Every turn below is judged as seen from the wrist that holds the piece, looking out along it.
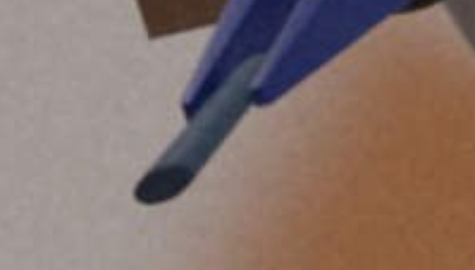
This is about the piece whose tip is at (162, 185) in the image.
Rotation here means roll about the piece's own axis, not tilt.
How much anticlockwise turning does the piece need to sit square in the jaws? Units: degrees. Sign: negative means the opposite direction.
16
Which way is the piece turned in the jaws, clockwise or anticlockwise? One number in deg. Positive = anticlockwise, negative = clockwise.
-16
